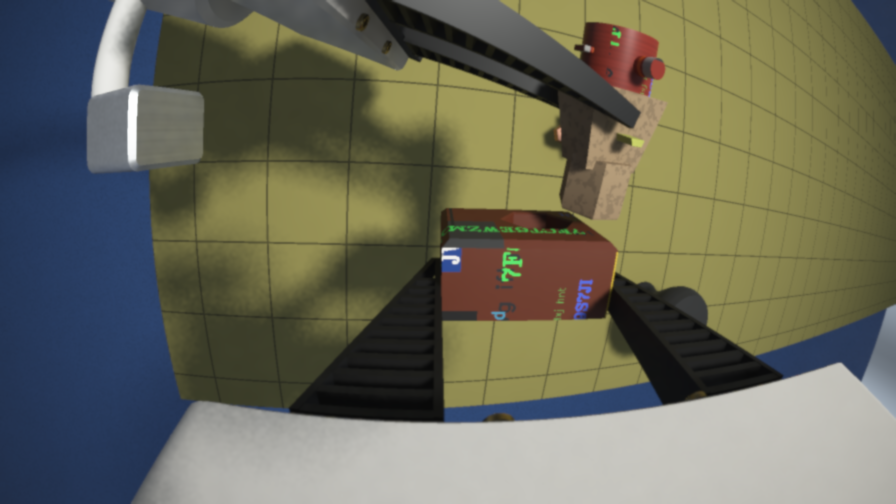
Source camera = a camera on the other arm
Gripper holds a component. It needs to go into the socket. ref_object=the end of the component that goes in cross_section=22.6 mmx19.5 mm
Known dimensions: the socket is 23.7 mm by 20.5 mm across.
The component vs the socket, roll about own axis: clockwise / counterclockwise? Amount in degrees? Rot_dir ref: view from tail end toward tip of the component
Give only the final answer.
Counterclockwise, 17°
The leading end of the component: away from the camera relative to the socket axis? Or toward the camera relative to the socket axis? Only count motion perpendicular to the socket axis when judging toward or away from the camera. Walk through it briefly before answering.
Tip at (587, 208), socket at (537, 220)
Gap along the axis ≈ 4.5 mm
Pushed straight in, it lands at (586, 221)
Its miss has a component of 3.8 px away from the camera
Scale that way ≈ 0.67 px/mm
Offset = 3.8 / 0.67 = 5.7 mm
So: Away
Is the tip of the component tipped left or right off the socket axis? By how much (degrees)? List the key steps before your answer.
Tip at (587, 208)
50 mm back along its center line: (618, 58)
If it were straight, that would be at (596, 57)
The difference has a component of 20.7 px right
At about 3.14 px/mm, that's 20.7 / 3.14 = 6.6 mm
Its tail end leans asin(6.6 / 50) = 8° that way, so its tip points left
So: Left, 8°
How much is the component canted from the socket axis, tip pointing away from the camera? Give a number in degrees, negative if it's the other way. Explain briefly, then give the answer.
If it were straight, the component would be seen about 79° from end-on
It's seen about 73° from end-on
Its tail end leans 79 - 73 = 6° toward the camera, so its tip points away from the camera
So: 6
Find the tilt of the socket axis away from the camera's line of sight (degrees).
77°
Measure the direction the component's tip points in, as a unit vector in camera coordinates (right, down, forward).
[-0.11, 0.88, 0.46]
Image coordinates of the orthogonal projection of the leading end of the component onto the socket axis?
(538, 206)
